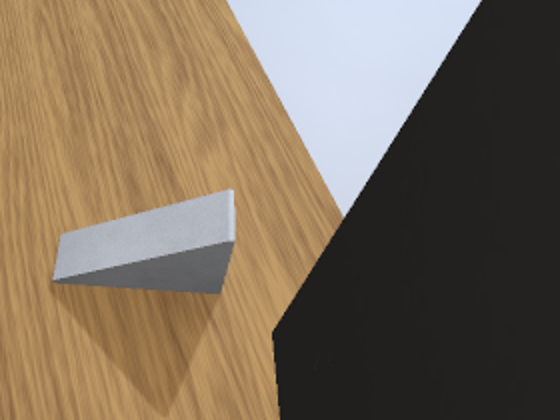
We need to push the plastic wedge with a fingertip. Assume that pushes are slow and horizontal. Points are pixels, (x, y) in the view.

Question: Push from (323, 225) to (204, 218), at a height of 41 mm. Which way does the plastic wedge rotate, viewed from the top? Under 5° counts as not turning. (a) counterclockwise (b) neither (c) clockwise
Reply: b
